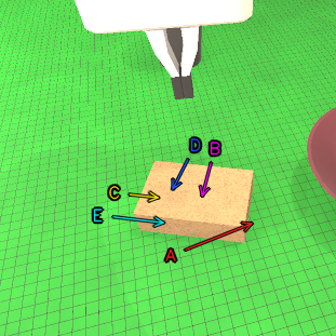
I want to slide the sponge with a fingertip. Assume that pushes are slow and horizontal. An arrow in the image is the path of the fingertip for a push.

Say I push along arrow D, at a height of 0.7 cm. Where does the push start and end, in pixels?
From (187, 159) to (172, 188)

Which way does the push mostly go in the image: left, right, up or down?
down

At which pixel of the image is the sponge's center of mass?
(197, 200)

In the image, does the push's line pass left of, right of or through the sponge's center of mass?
Left of it

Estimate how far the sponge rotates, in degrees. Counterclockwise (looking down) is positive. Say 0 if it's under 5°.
22
